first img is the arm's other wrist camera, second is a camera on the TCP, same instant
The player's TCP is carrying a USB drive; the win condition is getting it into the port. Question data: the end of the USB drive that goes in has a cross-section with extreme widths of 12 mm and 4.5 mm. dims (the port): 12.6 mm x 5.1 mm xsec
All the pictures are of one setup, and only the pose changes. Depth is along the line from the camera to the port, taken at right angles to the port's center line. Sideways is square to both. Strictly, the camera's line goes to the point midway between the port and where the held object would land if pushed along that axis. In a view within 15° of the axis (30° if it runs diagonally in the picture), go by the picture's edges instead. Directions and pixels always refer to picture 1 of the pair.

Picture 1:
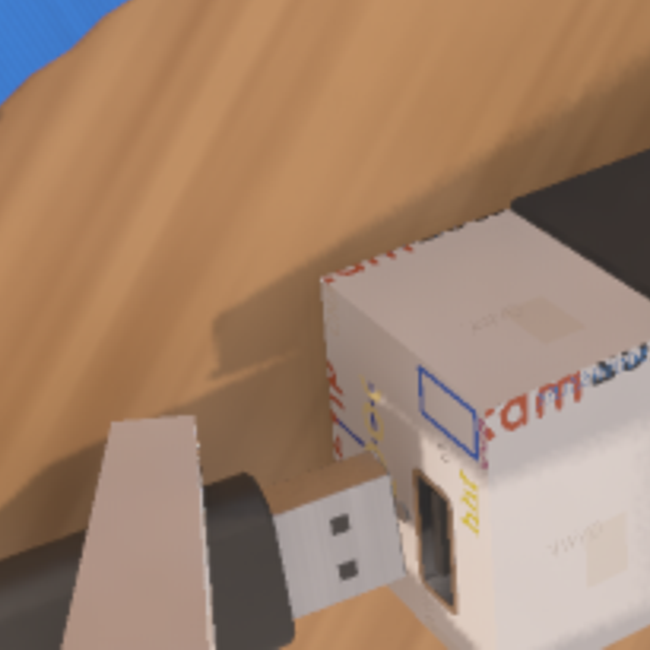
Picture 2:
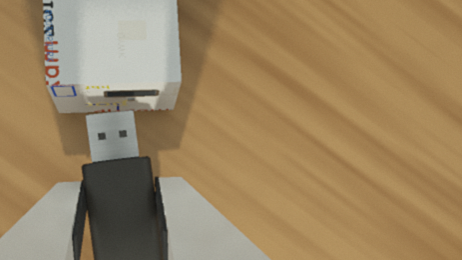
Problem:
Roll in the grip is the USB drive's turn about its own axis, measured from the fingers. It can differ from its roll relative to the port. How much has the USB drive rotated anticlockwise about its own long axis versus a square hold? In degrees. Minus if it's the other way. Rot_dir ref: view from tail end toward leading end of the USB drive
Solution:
0

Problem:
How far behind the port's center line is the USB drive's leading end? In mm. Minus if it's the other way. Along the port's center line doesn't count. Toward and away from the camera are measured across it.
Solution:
-4

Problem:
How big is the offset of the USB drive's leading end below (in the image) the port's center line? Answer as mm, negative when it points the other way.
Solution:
-4

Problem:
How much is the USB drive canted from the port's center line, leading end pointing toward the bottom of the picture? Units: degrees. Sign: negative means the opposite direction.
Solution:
3

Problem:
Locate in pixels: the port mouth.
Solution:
(435,541)

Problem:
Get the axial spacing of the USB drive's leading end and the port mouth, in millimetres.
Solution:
5 mm

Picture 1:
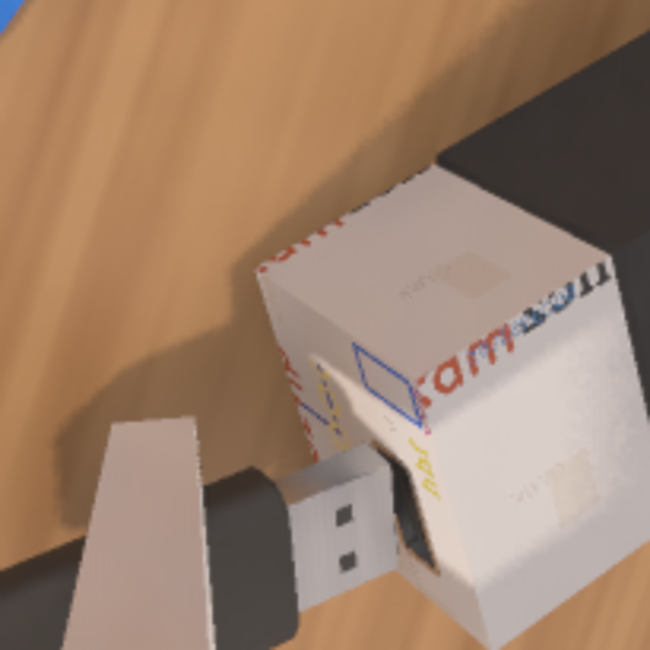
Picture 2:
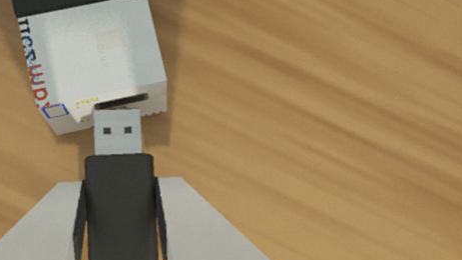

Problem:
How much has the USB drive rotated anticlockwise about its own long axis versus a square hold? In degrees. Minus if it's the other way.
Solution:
0

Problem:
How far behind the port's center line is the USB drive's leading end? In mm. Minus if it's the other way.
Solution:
-1

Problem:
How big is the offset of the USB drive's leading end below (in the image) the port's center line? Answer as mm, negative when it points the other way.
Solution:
-1

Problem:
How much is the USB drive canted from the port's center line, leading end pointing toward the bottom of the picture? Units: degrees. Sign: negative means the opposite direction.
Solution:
9

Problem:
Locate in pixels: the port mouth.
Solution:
(406,508)

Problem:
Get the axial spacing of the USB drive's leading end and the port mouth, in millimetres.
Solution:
2 mm

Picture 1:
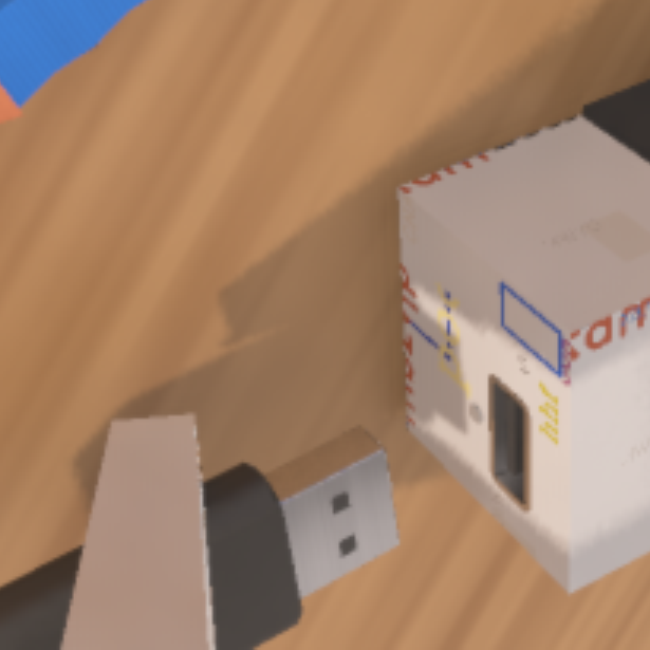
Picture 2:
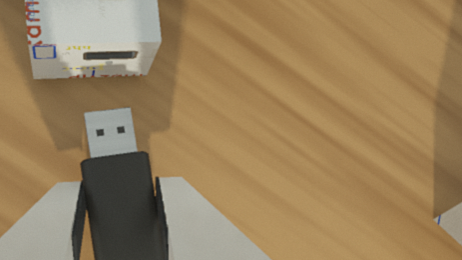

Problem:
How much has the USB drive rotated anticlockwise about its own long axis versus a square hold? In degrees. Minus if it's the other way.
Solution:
-3

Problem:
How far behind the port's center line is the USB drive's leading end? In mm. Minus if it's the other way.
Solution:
-1

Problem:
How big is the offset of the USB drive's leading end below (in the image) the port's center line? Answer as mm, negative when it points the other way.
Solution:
-2

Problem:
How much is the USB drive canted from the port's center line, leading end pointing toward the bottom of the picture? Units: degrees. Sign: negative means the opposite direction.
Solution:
-2

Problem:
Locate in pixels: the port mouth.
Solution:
(509,443)

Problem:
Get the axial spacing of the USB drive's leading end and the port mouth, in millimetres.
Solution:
15 mm

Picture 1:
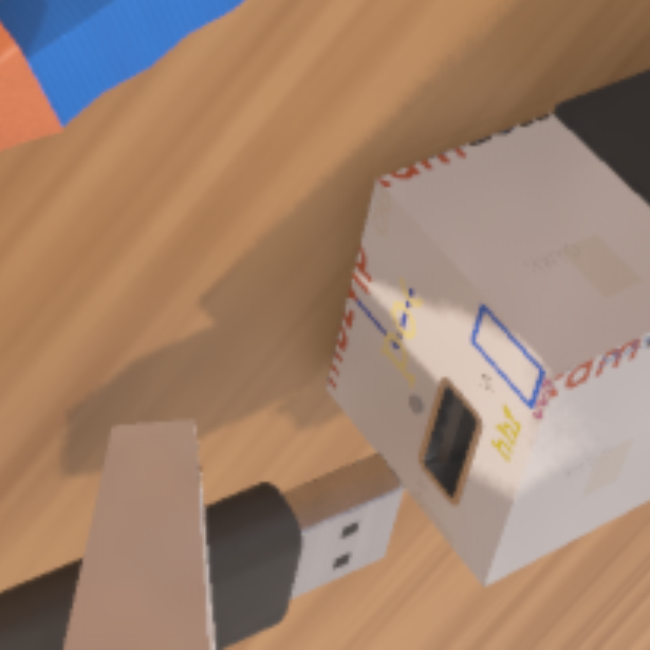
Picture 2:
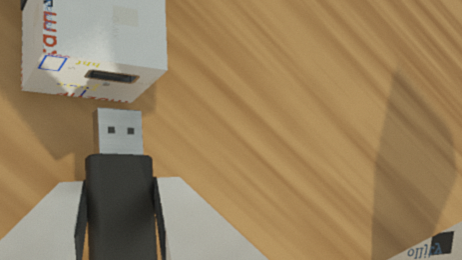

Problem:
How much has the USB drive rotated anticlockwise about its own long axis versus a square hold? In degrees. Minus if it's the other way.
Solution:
-23

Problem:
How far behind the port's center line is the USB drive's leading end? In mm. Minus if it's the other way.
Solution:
-1

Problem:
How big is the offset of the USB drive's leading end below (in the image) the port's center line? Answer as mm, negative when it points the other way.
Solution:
3

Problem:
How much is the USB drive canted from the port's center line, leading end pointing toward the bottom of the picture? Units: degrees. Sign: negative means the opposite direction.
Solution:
2

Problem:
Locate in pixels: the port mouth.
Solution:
(449,442)

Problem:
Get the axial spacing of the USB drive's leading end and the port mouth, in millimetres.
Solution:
10 mm

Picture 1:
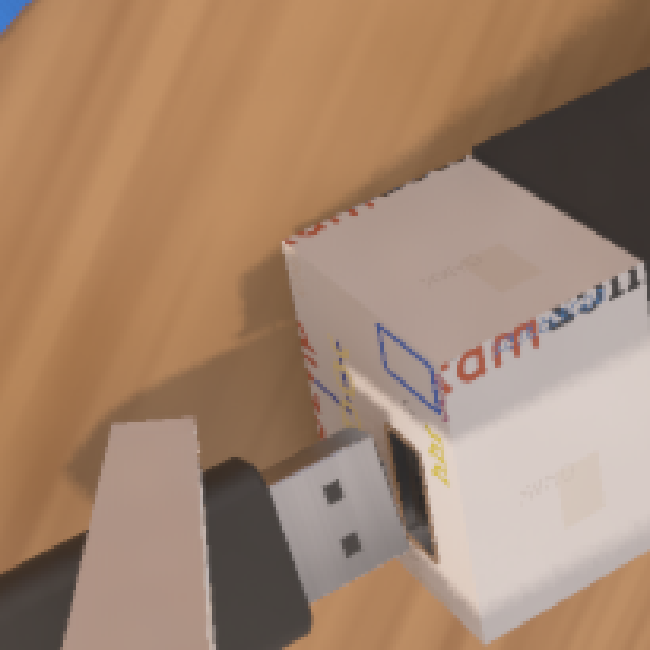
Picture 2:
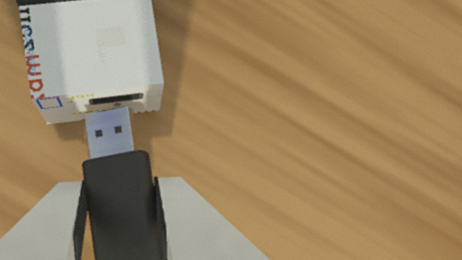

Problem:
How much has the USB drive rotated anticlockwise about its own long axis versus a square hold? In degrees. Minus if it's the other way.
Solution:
19

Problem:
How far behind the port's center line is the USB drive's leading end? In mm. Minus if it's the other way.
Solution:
-2

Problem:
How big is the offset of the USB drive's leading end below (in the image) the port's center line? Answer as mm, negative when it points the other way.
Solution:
-2

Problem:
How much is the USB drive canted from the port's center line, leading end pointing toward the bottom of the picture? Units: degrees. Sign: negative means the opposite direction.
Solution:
0

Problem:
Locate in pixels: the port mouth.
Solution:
(411,493)

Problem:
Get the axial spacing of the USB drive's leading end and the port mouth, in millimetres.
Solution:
3 mm
